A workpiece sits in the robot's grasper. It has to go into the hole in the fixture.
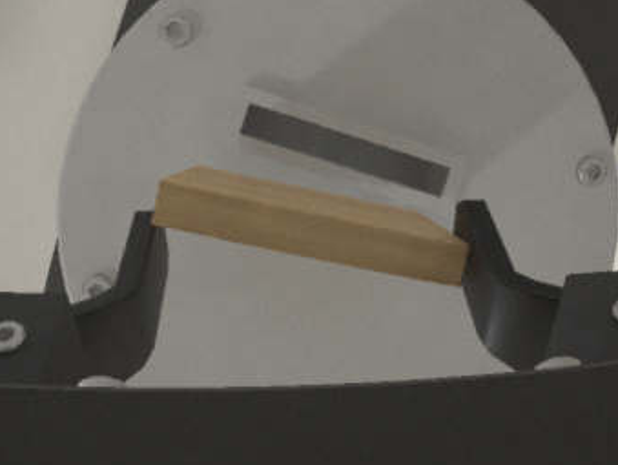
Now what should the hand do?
Tilt the workpiece's tail end 3 degrees right, pivoting on its leading end. Turn it 6 degrees clockwise, as seen from its tail end. Move the workpiece 8.8 mm right and 9.4 mm toward the top of the picture. Then guide it straight in.

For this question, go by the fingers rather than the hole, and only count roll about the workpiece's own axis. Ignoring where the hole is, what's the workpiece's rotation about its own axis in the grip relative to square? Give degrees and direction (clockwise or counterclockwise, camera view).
14° clockwise

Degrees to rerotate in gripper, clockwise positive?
-14°

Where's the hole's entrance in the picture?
(347, 151)

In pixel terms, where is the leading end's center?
(305, 203)

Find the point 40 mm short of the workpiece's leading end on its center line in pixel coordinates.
(312, 234)

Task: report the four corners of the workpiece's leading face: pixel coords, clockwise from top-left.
(198, 164), (417, 211), (410, 241), (192, 196)

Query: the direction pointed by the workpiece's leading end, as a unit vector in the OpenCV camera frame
[-0.02, -0.06, 1.00]

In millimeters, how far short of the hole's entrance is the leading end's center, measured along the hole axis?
Can't tell exactly from nearly end-on: about 6 to 21 mm. A look from the side would settle it.

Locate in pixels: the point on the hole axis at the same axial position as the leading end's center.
(352, 153)

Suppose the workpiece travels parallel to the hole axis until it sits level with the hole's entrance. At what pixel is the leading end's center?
(302, 199)

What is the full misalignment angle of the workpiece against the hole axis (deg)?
3 degrees
